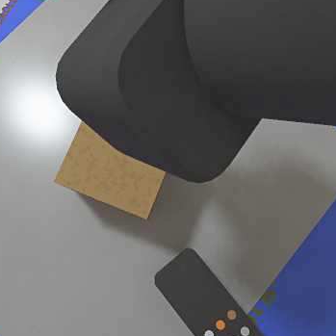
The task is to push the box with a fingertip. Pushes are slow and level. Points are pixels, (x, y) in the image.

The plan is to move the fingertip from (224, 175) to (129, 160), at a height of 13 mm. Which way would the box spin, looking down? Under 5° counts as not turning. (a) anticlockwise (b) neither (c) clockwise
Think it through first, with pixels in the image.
In the image, it goes mostly left.
The center of mass is at (120, 169).
The push's line passes above the center of mass.
Pushing left, above the center of mass, turns it counterclockwise.
Answer: a
